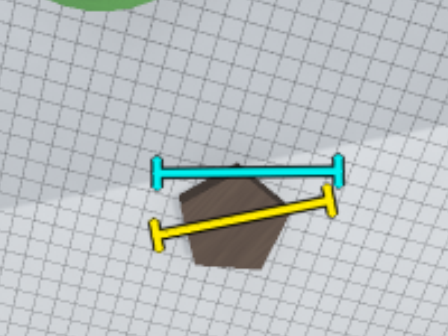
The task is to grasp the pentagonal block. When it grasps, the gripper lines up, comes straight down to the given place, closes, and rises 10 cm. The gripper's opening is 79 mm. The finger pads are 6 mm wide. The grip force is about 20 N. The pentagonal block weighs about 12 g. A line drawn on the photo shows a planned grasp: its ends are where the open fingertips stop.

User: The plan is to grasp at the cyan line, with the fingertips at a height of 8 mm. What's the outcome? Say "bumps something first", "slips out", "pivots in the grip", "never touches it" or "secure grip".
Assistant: slips out
